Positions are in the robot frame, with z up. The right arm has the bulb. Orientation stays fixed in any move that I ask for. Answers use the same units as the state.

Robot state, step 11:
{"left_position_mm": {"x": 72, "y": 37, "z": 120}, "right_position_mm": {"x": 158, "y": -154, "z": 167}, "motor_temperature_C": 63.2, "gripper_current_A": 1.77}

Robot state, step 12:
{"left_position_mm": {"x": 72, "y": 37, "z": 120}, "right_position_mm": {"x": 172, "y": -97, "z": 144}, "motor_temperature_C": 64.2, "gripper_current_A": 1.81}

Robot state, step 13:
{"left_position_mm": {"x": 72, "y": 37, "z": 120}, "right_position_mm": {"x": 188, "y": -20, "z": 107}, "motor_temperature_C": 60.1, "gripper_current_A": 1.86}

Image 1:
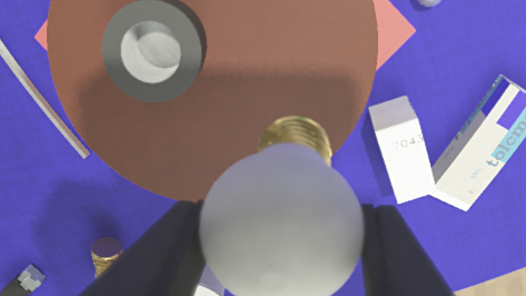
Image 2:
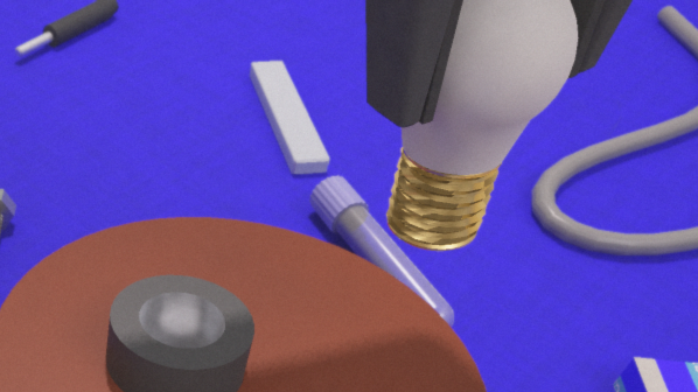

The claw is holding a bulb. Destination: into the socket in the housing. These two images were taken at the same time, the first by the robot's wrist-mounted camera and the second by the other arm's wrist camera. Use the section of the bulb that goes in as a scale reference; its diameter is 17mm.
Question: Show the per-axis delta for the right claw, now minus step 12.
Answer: {"x": 16, "y": 77, "z": -37}
